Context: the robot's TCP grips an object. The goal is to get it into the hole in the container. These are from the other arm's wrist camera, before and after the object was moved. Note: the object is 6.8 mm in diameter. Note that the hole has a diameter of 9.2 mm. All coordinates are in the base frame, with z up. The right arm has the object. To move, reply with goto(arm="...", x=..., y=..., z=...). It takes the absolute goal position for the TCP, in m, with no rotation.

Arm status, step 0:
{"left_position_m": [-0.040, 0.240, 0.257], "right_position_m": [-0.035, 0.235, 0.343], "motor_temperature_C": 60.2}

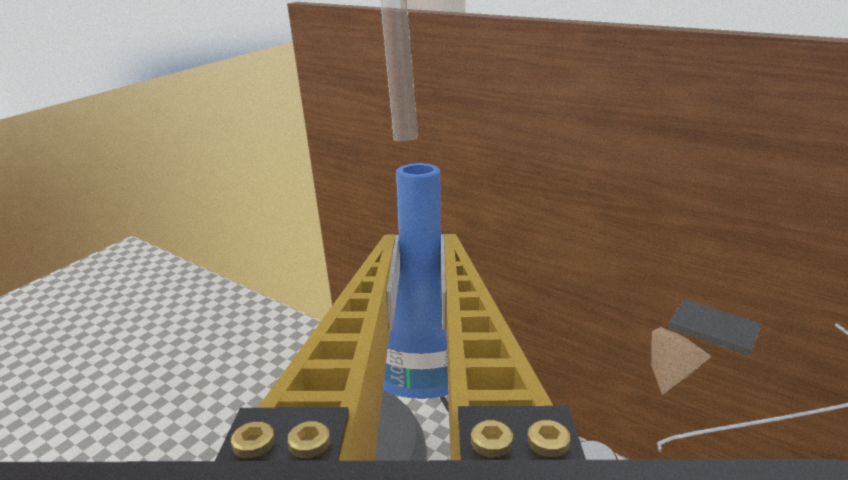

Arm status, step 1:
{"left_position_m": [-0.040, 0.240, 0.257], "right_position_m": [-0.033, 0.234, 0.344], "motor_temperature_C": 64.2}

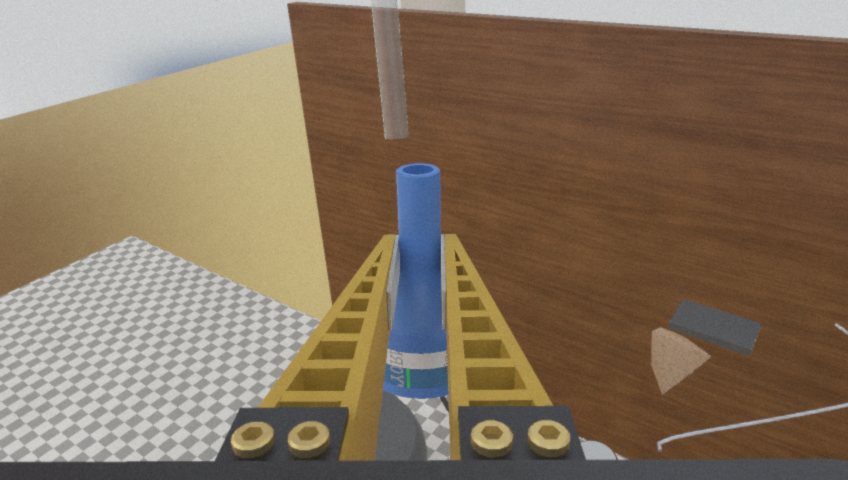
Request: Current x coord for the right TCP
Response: -0.033 m
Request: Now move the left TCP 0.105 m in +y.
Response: goto(arm="left", x=-0.040, y=0.345, z=0.257)
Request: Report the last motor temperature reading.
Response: 64.2 C
